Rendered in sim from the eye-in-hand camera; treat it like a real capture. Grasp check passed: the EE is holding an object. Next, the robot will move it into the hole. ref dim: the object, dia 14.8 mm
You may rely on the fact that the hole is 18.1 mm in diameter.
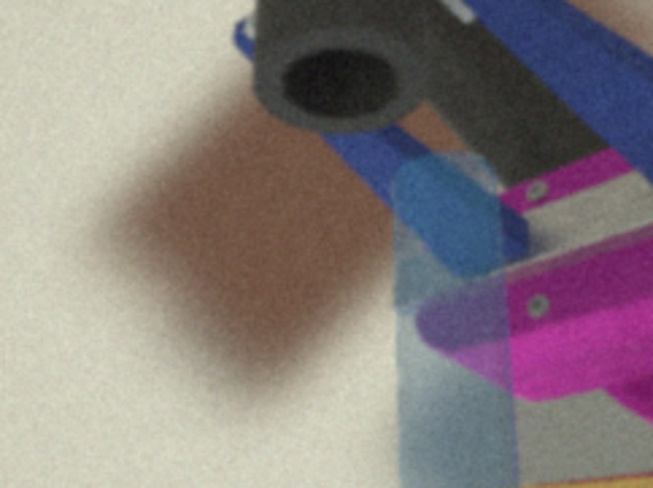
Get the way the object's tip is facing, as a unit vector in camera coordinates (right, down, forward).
[0.02, -0.91, 0.40]

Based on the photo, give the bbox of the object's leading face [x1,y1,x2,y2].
[398, 150, 490, 197]

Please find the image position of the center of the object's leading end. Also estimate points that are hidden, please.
[443, 175]

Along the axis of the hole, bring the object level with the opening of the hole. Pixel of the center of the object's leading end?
[439, 84]

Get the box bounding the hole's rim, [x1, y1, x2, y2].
[281, 47, 399, 119]

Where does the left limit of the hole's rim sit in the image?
[281, 88]

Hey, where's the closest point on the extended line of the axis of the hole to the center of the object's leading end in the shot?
[340, 176]

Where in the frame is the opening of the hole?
[340, 85]
